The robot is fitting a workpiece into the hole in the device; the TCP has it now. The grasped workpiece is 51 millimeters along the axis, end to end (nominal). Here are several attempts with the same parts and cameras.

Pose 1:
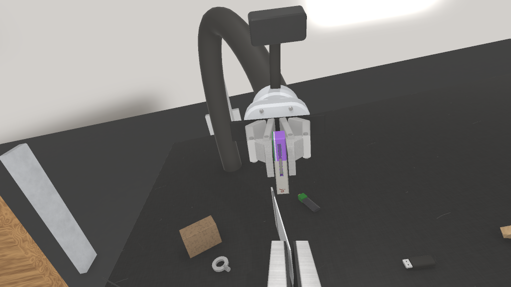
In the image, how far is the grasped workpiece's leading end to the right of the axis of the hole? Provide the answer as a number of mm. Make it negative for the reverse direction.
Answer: -7
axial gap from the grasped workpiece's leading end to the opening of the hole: 62 mm

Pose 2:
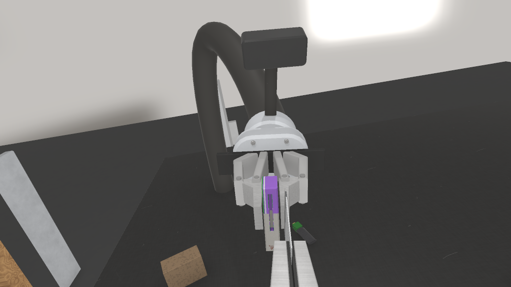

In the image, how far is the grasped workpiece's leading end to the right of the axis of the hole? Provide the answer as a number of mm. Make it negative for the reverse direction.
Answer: 9
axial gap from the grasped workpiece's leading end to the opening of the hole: 11 mm

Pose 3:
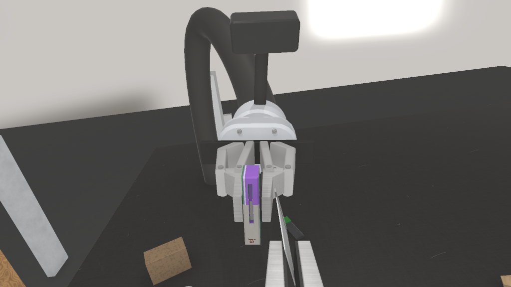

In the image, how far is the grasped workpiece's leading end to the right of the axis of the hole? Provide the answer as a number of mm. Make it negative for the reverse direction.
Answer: 19
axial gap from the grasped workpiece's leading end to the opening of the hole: 3 mm

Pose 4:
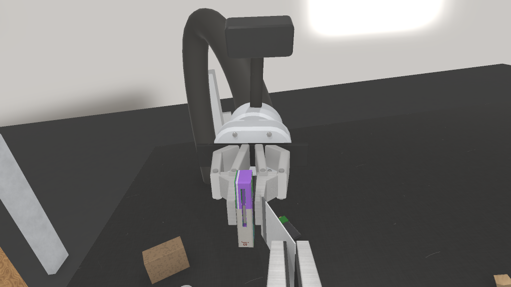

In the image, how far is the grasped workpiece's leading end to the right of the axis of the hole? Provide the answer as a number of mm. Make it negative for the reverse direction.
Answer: 12
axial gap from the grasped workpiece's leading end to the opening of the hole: 8 mm

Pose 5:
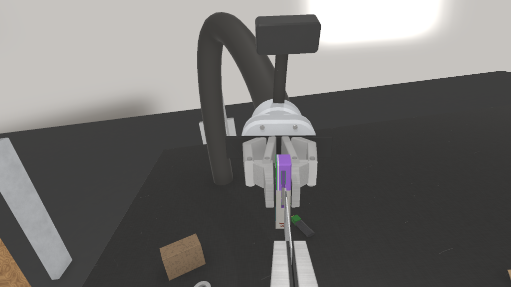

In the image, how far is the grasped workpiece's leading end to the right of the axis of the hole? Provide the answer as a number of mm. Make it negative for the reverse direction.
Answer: 0
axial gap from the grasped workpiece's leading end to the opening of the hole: 21 mm
